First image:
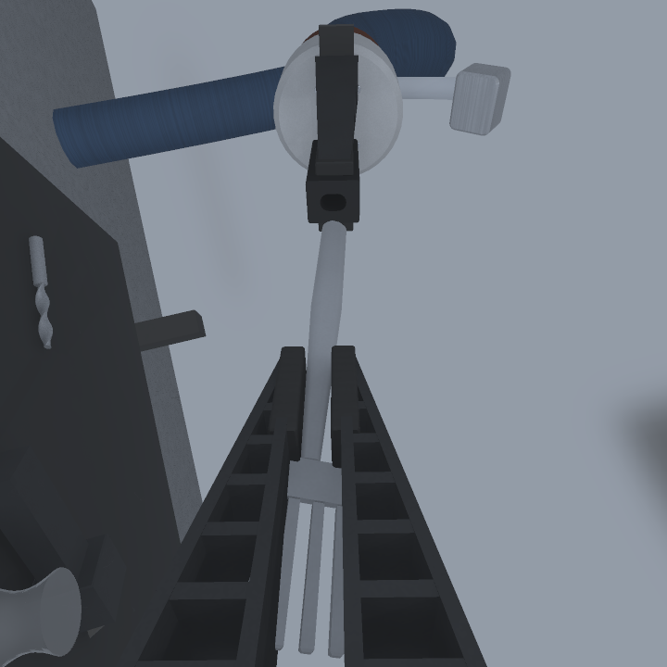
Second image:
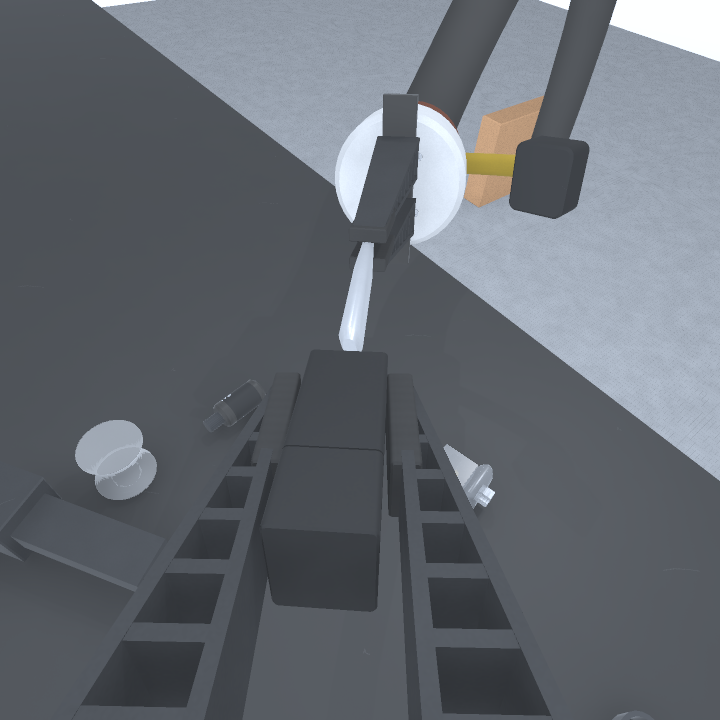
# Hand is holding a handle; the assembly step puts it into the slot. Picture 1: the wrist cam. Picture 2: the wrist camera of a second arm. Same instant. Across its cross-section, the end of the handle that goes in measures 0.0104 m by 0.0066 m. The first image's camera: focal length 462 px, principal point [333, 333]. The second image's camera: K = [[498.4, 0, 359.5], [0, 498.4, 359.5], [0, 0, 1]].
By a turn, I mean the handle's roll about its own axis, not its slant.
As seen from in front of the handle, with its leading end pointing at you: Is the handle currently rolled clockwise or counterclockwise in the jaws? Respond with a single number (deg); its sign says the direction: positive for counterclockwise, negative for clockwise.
+14
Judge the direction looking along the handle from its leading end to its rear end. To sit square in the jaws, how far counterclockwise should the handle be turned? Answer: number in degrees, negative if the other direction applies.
-14
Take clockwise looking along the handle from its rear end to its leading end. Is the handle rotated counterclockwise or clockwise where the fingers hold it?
clockwise
